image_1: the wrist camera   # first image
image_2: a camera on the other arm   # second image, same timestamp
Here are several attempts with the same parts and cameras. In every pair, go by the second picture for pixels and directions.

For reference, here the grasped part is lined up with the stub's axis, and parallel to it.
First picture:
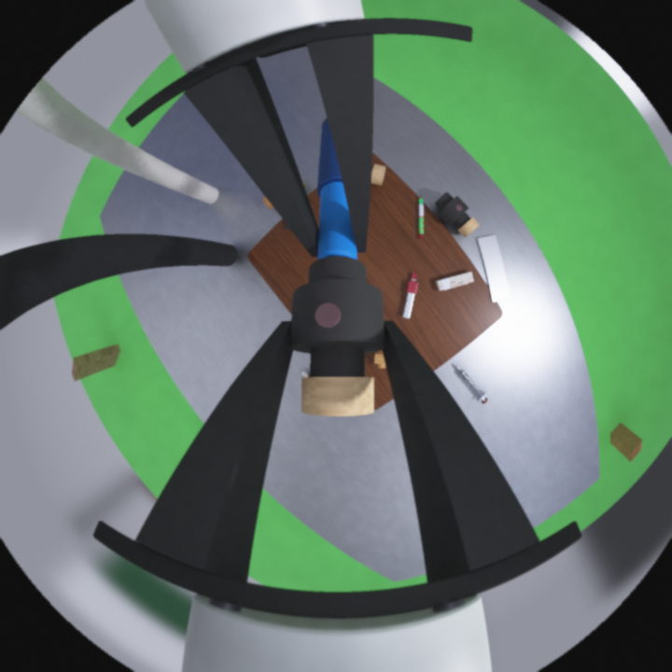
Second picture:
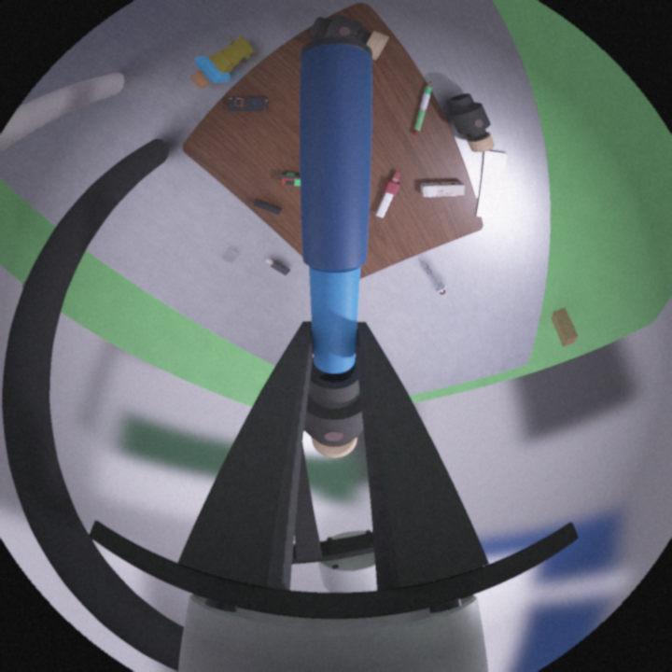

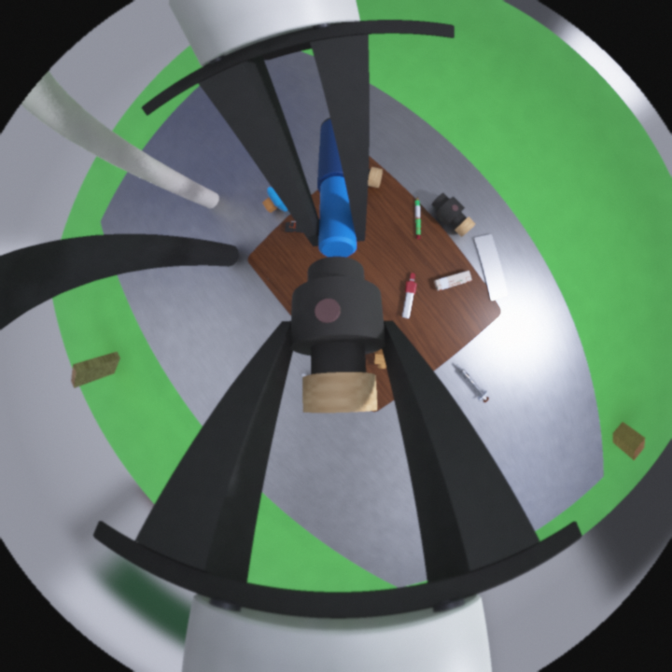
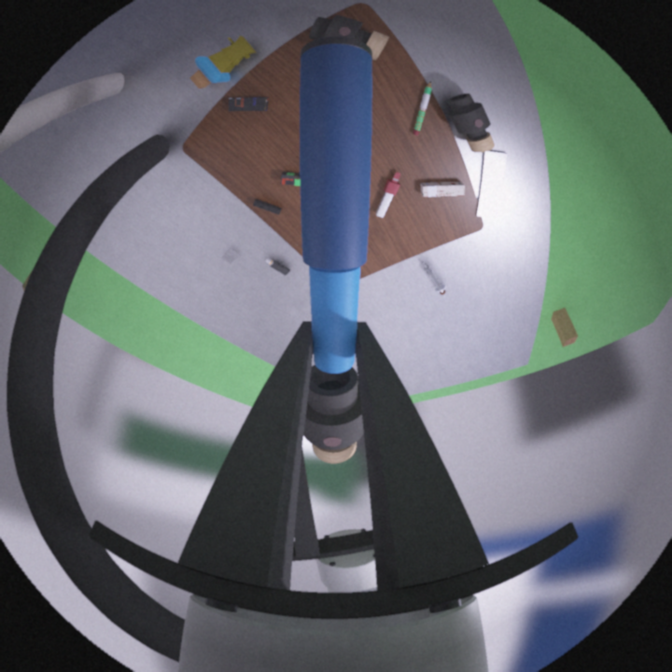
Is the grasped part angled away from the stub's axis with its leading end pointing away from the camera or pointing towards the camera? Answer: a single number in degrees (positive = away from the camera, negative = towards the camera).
2

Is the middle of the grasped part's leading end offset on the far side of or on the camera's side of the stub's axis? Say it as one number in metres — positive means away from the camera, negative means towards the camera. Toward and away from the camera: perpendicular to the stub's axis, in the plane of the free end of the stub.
0.0020

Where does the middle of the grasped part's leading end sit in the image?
(331, 376)

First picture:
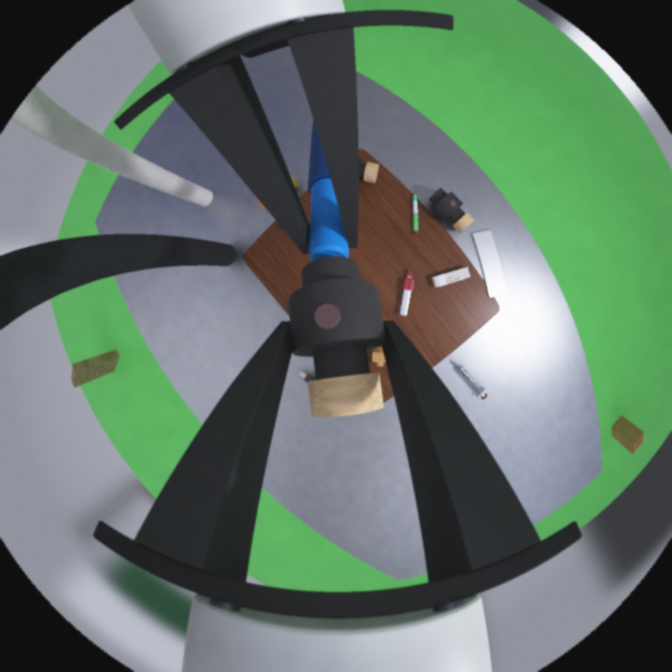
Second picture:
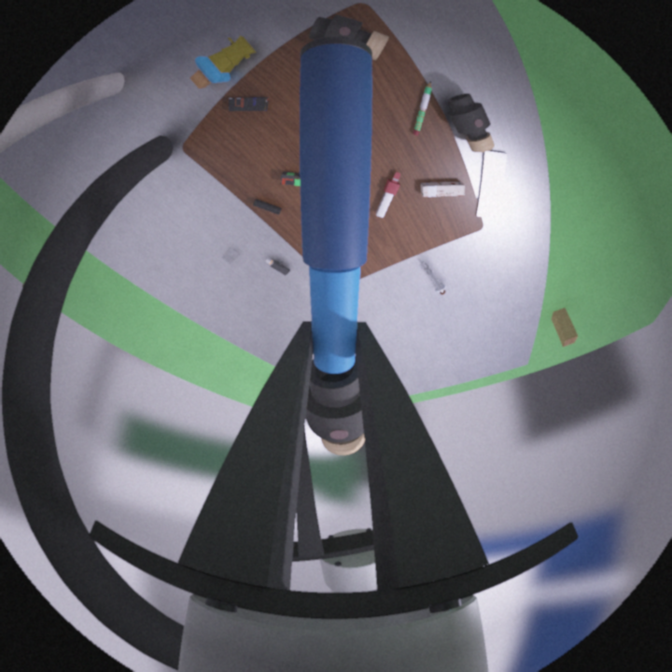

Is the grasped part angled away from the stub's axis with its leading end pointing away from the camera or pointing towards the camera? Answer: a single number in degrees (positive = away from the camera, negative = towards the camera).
-1

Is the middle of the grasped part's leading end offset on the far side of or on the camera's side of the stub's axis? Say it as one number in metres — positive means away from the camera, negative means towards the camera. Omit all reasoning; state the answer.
0.0021

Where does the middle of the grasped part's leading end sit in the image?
(333, 368)

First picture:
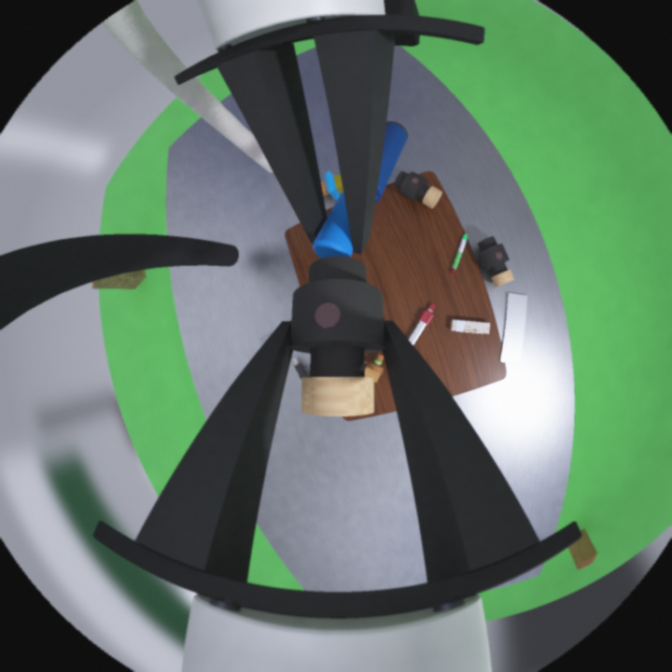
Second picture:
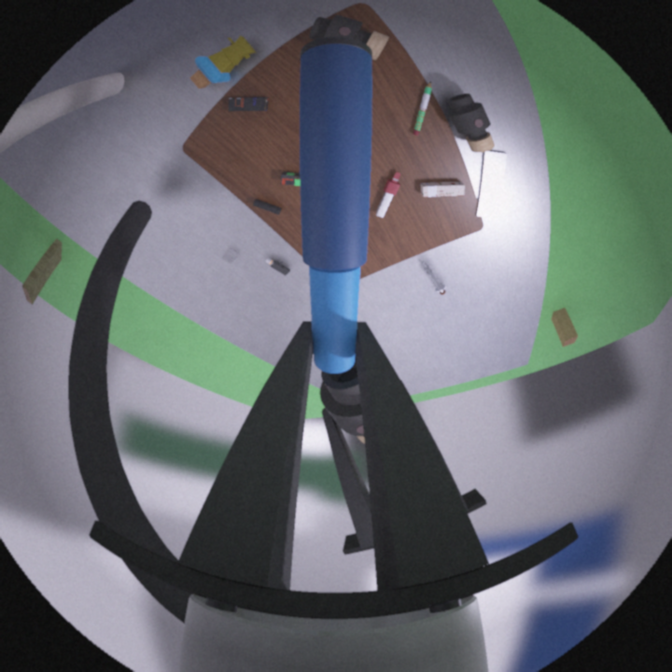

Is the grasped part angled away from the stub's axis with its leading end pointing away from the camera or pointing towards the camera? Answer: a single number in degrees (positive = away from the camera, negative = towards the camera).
-6

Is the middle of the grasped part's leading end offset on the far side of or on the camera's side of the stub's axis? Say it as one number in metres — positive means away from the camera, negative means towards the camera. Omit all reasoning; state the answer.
0.0035

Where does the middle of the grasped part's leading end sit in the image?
(346, 366)

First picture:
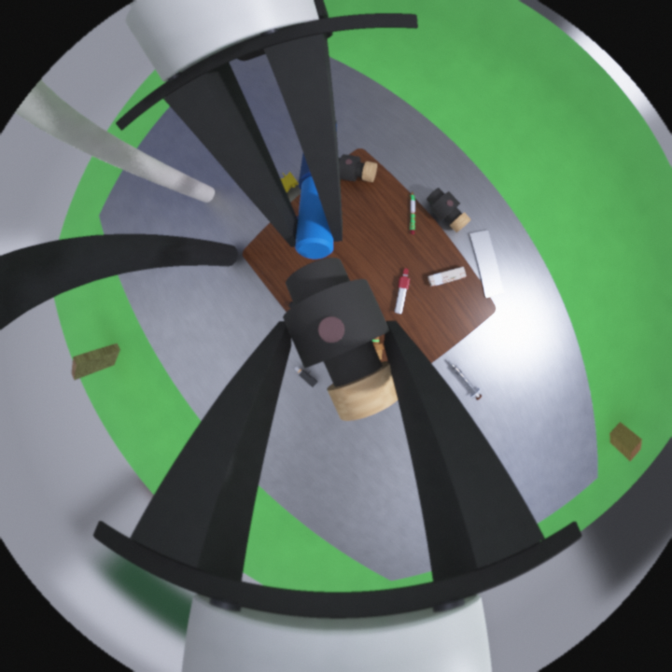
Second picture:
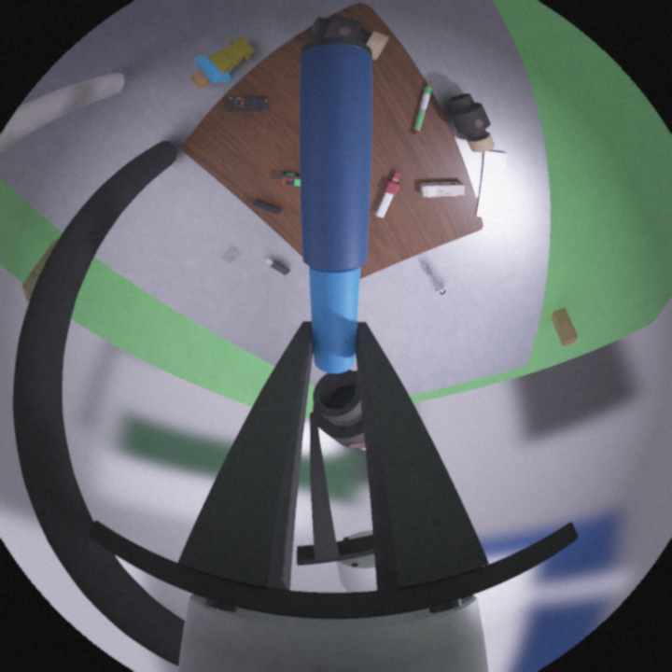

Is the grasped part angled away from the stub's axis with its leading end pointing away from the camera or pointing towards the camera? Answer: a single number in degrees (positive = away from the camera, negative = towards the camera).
-14

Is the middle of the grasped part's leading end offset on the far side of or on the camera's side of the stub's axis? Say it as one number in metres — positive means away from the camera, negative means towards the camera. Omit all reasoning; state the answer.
-0.0066

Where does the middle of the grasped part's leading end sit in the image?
(337, 391)

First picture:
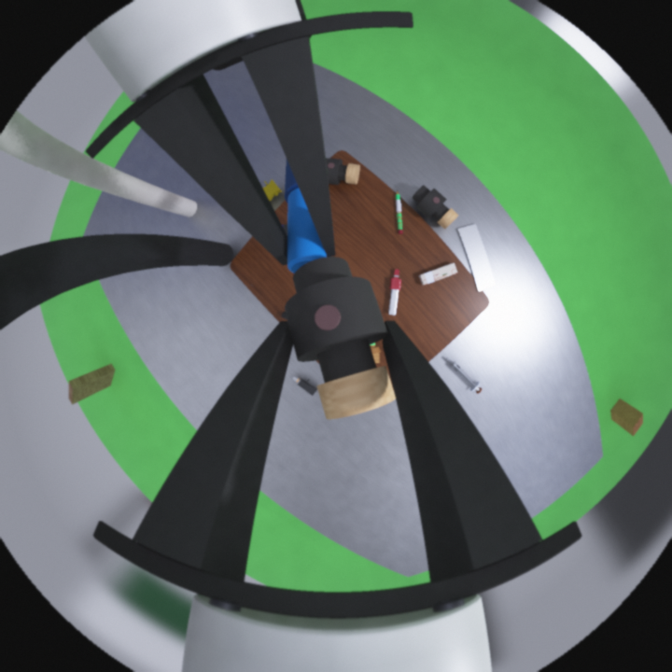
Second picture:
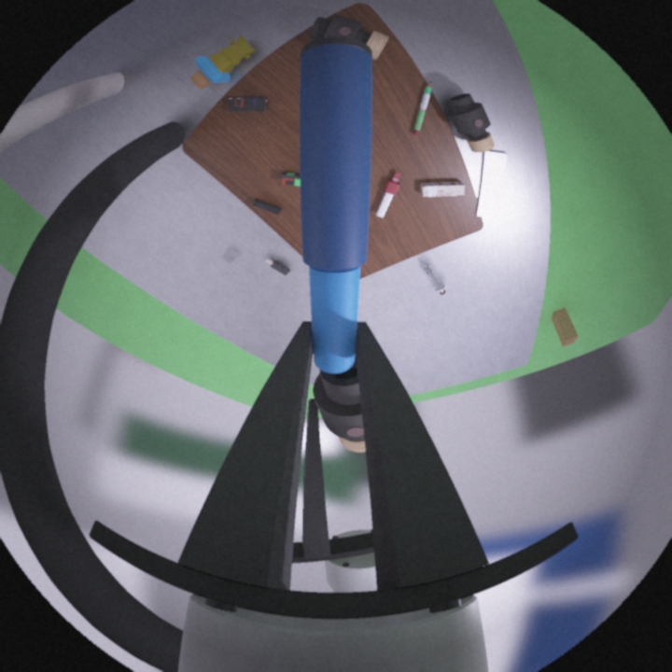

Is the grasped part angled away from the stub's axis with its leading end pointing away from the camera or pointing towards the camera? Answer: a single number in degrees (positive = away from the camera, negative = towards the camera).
-2

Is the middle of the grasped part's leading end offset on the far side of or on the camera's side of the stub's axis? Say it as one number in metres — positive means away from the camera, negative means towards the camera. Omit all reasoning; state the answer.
0.0015

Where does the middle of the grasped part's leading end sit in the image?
(346, 364)
